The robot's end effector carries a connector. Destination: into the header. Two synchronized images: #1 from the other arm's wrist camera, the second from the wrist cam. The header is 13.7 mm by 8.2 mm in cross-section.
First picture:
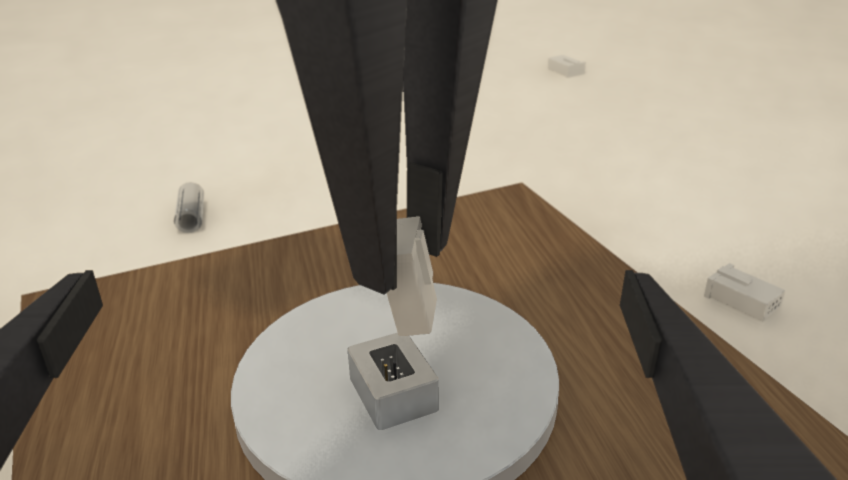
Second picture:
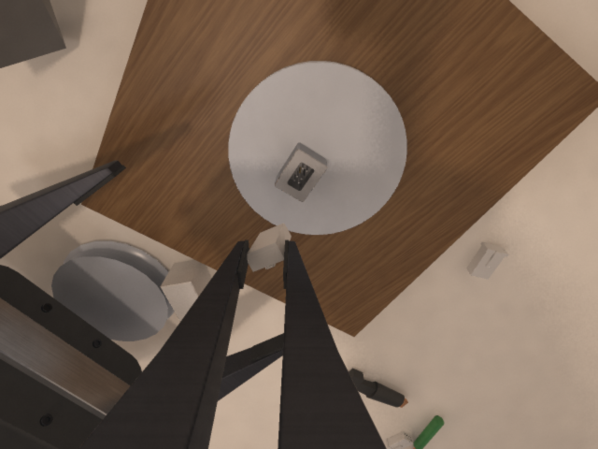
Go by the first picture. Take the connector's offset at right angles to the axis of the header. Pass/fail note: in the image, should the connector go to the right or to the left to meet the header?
To the left

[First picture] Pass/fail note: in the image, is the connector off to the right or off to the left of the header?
Off to the right

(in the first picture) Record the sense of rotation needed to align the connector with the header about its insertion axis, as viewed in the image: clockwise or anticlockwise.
anticlockwise

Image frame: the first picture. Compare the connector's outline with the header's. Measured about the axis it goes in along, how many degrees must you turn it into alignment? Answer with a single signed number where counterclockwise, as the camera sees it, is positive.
+31 degrees

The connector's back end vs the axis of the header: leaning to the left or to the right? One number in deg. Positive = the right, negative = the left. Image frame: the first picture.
-10

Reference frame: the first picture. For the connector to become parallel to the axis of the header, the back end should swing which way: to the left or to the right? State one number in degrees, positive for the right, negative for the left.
10

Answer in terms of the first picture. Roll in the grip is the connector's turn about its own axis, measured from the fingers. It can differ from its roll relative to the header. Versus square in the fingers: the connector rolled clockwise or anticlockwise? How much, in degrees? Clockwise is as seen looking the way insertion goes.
26° anticlockwise

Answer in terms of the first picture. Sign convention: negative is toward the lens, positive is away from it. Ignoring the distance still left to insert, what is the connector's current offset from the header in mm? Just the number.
-18

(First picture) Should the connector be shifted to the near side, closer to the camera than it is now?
No
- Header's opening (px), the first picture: (391, 362)
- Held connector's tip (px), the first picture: (418, 317)
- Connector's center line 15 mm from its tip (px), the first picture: (404, 262)
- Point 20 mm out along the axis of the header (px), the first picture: (388, 300)
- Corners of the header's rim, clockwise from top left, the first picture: (368, 351), (396, 343), (416, 373), (386, 382)
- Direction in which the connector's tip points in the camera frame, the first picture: [0.19, 0.84, 0.51]
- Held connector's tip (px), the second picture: (275, 234)
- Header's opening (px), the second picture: (300, 177)
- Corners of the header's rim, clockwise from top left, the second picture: (300, 161), (315, 170), (300, 191), (286, 183)
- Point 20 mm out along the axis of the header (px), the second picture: (299, 194)
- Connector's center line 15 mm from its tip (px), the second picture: (267, 249)
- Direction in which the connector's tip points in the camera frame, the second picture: [0.14, -0.38, 0.91]
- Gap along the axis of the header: 28 mm
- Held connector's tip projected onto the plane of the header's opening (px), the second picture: (280, 206)
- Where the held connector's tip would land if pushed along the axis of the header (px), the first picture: (421, 409)

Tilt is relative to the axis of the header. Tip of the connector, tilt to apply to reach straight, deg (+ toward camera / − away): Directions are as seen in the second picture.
7°

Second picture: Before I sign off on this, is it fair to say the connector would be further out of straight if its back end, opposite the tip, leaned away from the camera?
No
